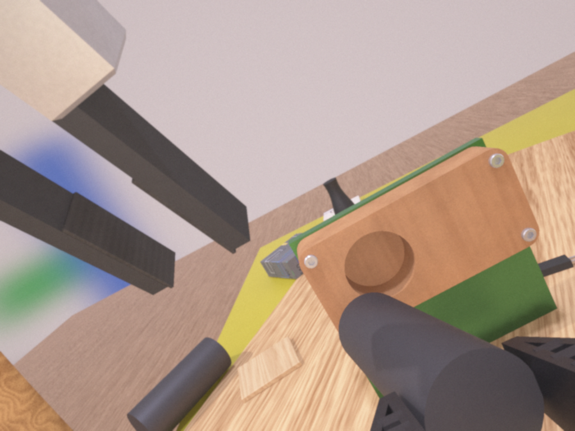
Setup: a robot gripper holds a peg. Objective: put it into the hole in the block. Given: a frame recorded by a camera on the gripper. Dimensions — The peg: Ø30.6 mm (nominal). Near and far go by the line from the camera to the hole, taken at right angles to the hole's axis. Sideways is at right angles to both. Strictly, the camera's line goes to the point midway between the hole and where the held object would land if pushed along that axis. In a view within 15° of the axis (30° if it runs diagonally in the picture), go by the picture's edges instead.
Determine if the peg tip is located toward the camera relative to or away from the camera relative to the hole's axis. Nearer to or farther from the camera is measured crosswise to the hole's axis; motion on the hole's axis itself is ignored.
away
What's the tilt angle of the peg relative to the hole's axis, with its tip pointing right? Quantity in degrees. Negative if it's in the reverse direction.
-12.1
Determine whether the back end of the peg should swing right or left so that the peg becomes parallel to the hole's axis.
left
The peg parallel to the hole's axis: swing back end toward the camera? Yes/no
no
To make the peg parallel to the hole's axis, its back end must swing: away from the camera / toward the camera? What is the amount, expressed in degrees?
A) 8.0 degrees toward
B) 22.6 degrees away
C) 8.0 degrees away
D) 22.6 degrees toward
C
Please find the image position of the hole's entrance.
(380,265)
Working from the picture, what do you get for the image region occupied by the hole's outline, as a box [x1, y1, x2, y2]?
[344, 231, 415, 299]
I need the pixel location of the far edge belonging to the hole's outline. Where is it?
(397,294)
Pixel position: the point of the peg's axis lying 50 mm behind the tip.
(432,373)
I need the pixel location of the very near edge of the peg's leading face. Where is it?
(354,298)
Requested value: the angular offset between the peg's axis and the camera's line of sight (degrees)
24.7 degrees
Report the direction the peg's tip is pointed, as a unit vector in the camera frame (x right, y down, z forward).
[-0.14, 0.02, 0.99]
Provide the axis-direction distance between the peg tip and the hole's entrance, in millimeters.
10 mm
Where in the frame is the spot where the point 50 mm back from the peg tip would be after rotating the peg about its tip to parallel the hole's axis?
(414,410)
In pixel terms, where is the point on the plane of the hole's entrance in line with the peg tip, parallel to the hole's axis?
(368,317)
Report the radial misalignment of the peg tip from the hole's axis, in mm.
25 mm
